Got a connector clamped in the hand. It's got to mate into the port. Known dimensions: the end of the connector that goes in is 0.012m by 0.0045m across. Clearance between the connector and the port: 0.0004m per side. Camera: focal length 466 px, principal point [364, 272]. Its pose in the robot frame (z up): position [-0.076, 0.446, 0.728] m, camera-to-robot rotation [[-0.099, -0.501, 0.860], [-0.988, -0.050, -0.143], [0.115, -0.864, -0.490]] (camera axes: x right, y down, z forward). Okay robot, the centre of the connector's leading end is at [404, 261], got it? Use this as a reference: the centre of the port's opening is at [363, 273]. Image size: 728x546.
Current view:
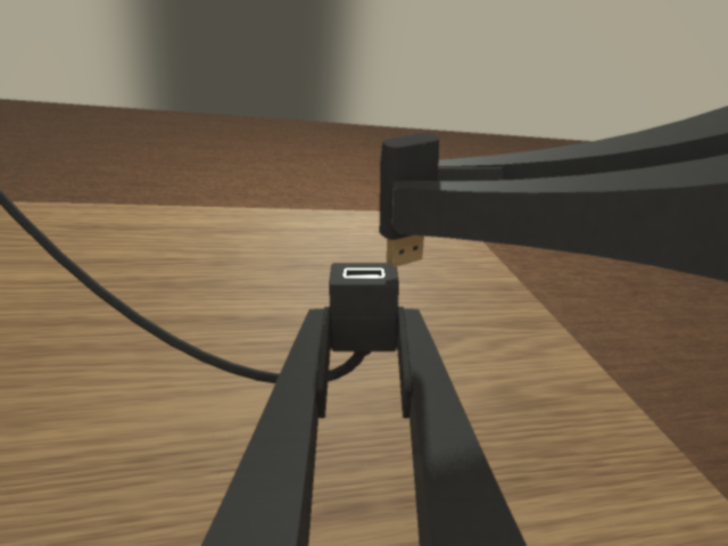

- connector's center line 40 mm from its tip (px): [410, 147]
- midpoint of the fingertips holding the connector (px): [390, 196]
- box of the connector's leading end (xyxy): [385, 253, 422, 268]
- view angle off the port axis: 61°
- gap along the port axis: 0.003 m
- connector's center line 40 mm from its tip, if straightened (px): [409, 143]
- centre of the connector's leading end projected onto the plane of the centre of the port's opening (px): [403, 269]
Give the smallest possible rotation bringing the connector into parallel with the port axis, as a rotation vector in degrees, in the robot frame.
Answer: [1, 6, -1]
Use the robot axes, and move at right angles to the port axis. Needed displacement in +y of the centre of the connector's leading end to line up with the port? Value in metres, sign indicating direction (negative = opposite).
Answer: +0.014
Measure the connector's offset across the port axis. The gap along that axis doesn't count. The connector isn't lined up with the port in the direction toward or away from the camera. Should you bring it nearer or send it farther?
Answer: Nearer
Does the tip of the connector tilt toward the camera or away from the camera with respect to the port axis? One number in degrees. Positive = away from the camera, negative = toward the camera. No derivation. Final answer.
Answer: +6
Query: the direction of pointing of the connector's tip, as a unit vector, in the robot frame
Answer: [0.08, -0.13, -0.99]
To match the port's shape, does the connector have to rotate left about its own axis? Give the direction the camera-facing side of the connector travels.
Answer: yes
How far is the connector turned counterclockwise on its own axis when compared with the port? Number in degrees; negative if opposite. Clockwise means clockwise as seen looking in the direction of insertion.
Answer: +26
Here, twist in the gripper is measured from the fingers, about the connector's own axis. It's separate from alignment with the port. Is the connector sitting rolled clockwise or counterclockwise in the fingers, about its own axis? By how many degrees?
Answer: counterclockwise, 26°
